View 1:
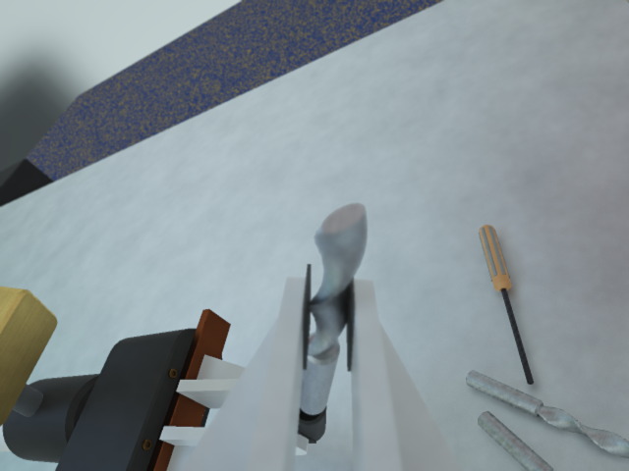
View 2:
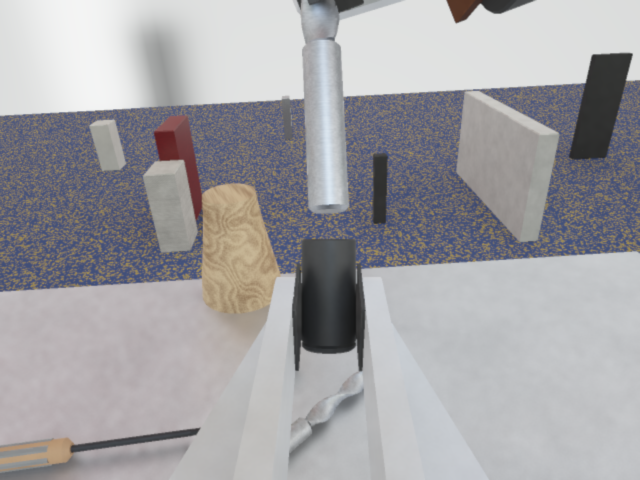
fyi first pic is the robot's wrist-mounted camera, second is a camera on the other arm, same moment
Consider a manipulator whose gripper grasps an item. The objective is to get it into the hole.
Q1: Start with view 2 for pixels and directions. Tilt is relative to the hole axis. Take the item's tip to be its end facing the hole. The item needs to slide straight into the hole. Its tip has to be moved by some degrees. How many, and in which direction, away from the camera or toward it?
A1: 4 degrees, away from the camera.
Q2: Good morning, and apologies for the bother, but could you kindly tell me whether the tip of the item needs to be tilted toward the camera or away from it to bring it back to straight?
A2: Away
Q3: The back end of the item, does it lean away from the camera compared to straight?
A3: Yes
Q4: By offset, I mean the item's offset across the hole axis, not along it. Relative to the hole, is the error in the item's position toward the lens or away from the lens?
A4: Away from the lens
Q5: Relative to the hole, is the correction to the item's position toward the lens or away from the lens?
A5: Toward the lens
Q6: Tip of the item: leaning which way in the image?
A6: Right
